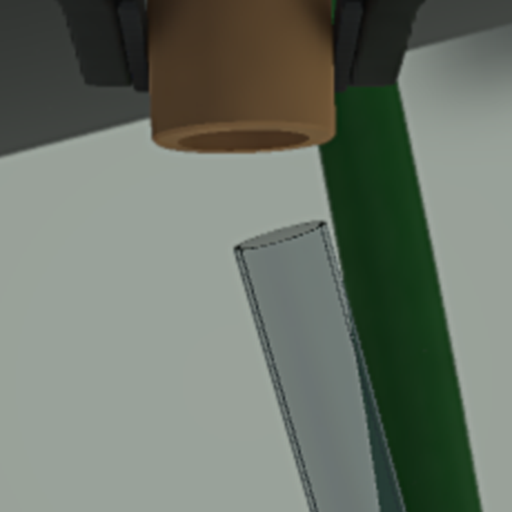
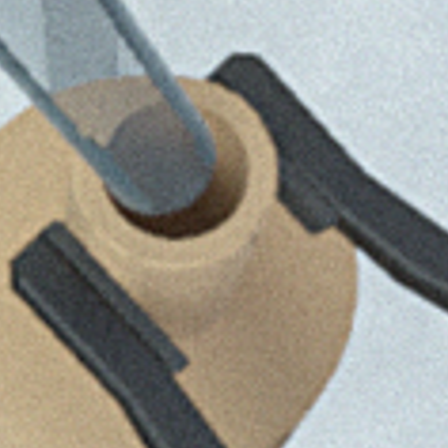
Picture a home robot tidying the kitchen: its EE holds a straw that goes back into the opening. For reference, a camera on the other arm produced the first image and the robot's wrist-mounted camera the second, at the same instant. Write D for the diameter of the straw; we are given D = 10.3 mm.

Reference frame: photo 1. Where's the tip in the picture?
(279, 235)
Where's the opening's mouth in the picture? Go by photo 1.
(243, 140)
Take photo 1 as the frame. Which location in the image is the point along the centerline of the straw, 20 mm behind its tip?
(328, 409)
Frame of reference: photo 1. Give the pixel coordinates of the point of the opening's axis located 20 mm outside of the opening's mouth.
(249, 329)
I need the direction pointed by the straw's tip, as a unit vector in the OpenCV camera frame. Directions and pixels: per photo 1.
[-0.28, -0.93, -0.23]
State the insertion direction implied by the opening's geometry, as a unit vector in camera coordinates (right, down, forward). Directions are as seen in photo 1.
[-0.03, -1.00, -0.04]
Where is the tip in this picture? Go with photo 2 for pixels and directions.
(159, 158)
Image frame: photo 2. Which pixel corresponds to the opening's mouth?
(175, 170)
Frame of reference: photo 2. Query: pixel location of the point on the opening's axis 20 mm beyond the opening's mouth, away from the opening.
(199, 91)
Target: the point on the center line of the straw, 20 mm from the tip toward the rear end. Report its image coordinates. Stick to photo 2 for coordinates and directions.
(104, 88)
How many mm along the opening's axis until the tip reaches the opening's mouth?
10.1 mm
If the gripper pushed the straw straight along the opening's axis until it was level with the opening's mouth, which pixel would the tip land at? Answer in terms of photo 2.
(149, 195)
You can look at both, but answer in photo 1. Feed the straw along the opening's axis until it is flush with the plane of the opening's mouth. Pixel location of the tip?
(276, 139)
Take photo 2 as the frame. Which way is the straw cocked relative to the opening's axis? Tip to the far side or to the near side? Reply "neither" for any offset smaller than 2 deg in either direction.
Far side
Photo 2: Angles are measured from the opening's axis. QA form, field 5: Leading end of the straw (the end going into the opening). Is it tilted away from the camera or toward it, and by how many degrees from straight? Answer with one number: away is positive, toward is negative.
7°
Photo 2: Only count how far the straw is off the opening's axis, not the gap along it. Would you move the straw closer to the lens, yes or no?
No
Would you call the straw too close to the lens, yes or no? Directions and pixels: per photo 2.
Yes
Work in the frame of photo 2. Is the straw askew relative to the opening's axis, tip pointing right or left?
Right
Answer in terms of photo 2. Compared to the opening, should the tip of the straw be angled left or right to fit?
Left.
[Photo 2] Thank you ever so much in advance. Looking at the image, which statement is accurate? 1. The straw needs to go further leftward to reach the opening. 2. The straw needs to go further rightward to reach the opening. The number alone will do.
2
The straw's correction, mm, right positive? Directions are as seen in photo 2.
1.7 mm
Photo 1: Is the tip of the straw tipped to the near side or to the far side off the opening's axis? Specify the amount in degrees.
12 deg to the near side
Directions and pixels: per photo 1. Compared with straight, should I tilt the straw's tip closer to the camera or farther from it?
Farther from the camera.
